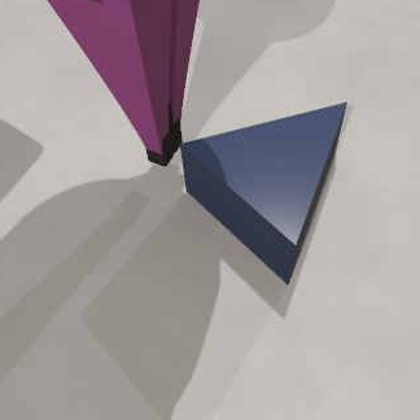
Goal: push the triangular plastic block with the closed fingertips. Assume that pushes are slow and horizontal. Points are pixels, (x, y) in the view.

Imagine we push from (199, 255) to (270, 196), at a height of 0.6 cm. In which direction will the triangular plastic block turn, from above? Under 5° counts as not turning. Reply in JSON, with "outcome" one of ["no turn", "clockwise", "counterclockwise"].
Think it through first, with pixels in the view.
In the view, it goes mostly right.
The center of mass is at (273, 183). Projected to the push's height, it's at (271, 196).
The push's line passes through the center of mass.
Pushing right, through the center of mass, slides it with almost no turn.
Answer: {"outcome": "no turn"}
